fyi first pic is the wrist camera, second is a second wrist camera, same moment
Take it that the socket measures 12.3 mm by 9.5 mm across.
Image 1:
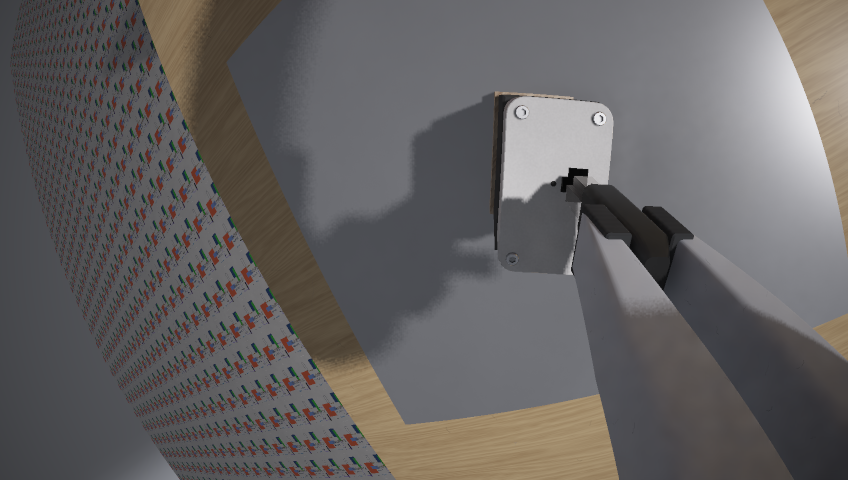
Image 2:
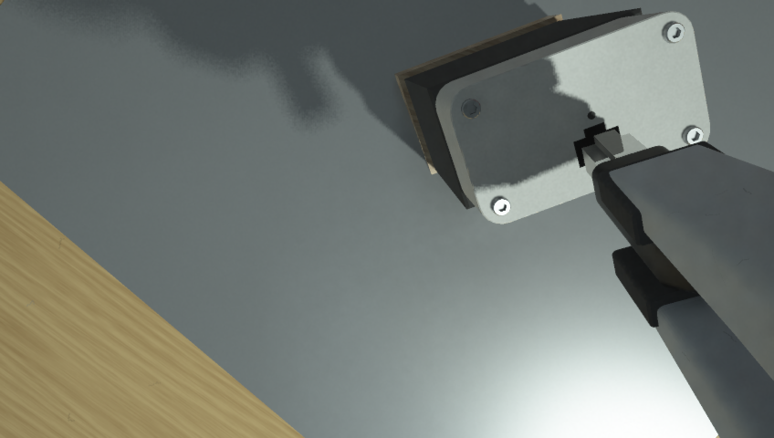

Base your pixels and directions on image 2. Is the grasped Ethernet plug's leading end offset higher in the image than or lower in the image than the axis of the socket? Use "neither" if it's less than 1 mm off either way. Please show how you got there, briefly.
Tip at (607, 152), socket at (598, 146)
Gap along the axis ≈ 6.6 mm
Pushed straight in, it lands at (595, 147)
Its miss has a component of 2.3 px toward the bottom of the picture
Scale that way ≈ 3.97 px/mm
Offset = 2.3 / 3.97 = 0.6 mm
Final answer: neither
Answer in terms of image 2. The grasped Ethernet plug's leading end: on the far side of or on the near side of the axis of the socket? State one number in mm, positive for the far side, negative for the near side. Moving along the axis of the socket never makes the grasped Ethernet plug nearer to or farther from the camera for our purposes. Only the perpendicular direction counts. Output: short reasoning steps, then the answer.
Image 2: tip at (607, 152), socket at (598, 146)
Image 1: tip at (580, 192), socket at (577, 185)
Let g be the gap along the axis, d the offset away from image 2's camera, and s the offset downward in image 2
s ≈ 0.6 mm
In image 2 it looks 2.3 mm out along the axis: 0.45 g + 0.89 d = 2.3
In image 1 it looks 0.7 mm across the axis (down is positive): -1.0 d - 0.02 s = 0.7
Solving: g = 6.5 mm, d = -0.7 mm
Final answer: -0.7
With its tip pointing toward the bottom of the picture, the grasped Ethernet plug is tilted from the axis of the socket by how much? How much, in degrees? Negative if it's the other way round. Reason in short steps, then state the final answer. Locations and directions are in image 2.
Tip at (607, 152)
10 mm back along its center line: (622, 167)
If it were straight, that would be at (626, 159)
The difference has a component of 8.9 px toward the bottom of the picture
At about 4.45 px/mm, that's 8.9 / 4.45 = 2.0 mm
Its tail end leans asin(2.0 / 10) = 12° that way, so its tip points toward the top of the picture
Final answer: -12
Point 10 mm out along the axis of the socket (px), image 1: (583, 191)
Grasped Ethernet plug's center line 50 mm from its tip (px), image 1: (646, 267)
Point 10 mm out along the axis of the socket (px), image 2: (617, 153)
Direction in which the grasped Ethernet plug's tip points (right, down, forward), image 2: [0.00, -0.46, 0.89]
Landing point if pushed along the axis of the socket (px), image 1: (576, 188)
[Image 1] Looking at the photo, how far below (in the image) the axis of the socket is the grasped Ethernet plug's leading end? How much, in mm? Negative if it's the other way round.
0.9
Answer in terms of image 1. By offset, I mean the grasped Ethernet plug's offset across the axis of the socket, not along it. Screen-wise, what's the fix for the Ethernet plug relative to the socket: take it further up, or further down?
Take it further up on the screen.
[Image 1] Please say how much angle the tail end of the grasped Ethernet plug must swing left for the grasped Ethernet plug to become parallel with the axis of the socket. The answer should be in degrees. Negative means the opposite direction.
9
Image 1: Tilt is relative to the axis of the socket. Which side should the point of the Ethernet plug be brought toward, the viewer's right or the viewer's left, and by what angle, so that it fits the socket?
The viewer's right, 9°
